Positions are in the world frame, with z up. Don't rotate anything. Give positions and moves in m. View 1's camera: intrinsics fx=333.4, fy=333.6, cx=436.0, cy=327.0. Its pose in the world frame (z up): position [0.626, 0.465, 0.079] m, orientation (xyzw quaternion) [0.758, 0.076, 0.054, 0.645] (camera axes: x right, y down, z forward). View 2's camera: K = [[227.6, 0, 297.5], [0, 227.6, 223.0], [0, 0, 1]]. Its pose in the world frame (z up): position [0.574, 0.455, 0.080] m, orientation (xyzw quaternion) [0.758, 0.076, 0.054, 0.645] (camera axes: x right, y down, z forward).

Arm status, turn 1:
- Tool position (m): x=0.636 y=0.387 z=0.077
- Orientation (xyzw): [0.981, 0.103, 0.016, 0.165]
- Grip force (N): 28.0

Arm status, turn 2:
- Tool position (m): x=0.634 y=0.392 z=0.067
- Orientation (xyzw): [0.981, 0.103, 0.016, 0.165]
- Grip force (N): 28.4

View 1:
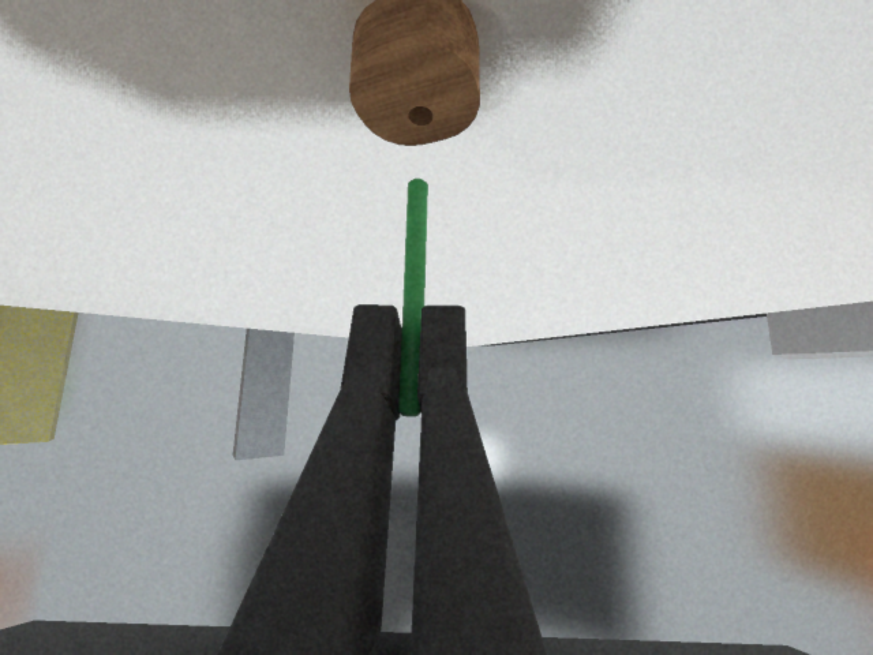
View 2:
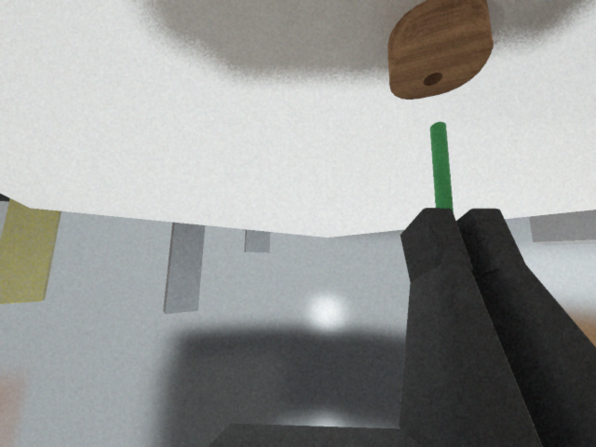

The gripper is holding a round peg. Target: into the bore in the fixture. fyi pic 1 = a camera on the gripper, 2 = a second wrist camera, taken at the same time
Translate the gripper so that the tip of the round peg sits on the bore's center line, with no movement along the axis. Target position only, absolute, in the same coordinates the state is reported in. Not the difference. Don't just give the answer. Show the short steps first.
Now at x=0.634 y=0.392 z=0.067
Move by x=0.000 y=-0.001 z=0.000
x: 0.634 + 0.000 = 0.634
y: 0.392 - 0.001 = 0.391
z: 0.067 + 0.000 = 0.067
Answer: x=0.634 y=0.391 z=0.067

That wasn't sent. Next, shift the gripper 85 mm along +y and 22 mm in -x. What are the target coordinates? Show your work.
Now at x=0.634 y=0.392 z=0.067
Move by x=-0.022 y=0.085 z=0.000
x: 0.634 - 0.022 = 0.612
y: 0.392 + 0.085 = 0.477
z: 0.067 + 0.000 = 0.067
Answer: x=0.612 y=0.477 z=0.067

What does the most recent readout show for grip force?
28.4 N
